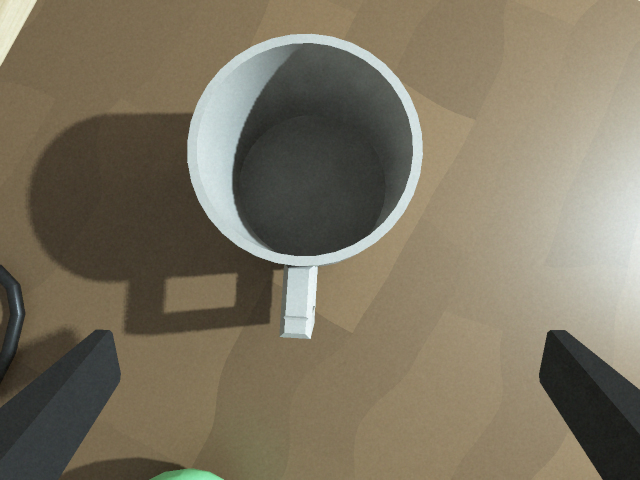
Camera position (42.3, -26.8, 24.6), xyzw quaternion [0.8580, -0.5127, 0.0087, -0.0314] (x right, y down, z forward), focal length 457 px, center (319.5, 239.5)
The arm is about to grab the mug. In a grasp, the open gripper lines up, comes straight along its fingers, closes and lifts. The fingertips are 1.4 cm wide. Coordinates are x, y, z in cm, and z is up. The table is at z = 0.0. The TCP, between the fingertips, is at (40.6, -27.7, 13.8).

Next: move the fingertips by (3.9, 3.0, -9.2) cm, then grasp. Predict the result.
It's held firmly, and lifts cleanly.

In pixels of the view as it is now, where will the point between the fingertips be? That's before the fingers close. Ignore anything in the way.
(309, 202)

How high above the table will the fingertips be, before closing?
4.7 cm
